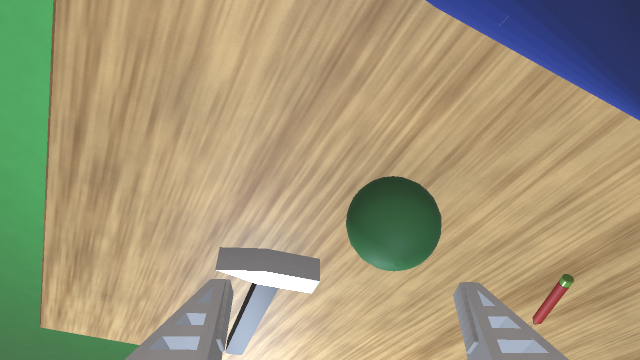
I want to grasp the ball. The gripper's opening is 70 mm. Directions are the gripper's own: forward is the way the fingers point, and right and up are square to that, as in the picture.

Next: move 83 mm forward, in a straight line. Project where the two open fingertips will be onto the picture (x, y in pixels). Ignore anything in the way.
(259, 119) and (414, 121)

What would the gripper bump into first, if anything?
Nothing

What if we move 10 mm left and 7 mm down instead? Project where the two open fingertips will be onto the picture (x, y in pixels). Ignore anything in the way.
(203, 296) and (420, 298)

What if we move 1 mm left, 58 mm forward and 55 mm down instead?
(260, 238) and (400, 239)
